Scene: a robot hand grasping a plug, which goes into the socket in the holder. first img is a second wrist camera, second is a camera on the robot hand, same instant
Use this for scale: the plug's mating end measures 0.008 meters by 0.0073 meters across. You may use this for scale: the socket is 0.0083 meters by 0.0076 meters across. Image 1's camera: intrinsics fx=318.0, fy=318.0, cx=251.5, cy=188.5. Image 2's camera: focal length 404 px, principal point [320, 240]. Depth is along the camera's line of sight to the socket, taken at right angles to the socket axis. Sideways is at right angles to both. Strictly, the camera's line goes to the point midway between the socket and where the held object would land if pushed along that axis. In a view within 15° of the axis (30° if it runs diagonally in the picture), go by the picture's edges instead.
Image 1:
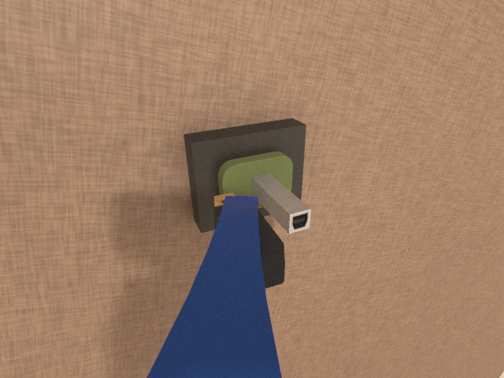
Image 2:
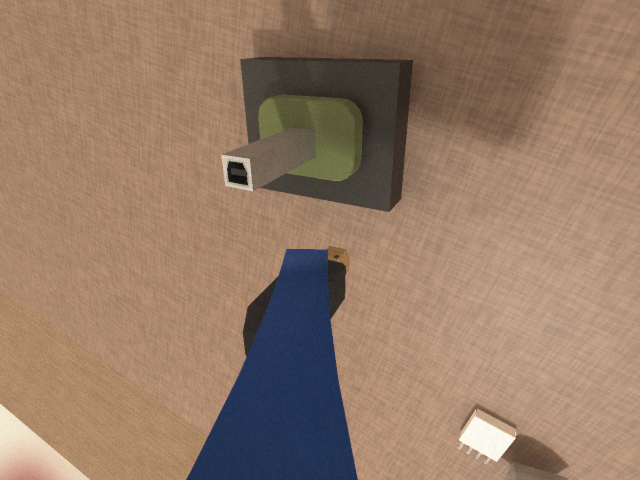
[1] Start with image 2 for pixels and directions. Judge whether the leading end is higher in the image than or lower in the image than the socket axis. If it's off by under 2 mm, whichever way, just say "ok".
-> lower
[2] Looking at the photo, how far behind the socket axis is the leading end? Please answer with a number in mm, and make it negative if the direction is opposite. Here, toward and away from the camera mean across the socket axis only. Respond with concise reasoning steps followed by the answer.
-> Image 2: leading end at [337, 257], socket at [237, 172]
Image 1: leading end at [223, 201], socket at [299, 221]
Let g be the gap along the axis, d the offset away from image 2's camera, and s the offset downward in image 2
s ≈ 41.2 mm
In image 2 it looks -16.8 mm out along the axis: 0.69 g + 0.71 d - 0.16 s = -16.8
In image 1 it looks 15.5 mm across the axis (down is positive): -1.0 d - 0.02 s = 15.5
Solving: g = 2.0 mm, d = -16.3 mm
=> -16.3
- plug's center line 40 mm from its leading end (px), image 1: [261, 264]
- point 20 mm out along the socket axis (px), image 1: [324, 244]
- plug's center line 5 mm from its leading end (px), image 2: [331, 264]
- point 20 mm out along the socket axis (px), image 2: [194, 192]
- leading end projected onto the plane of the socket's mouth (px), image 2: [340, 254]
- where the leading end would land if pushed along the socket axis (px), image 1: [222, 200]
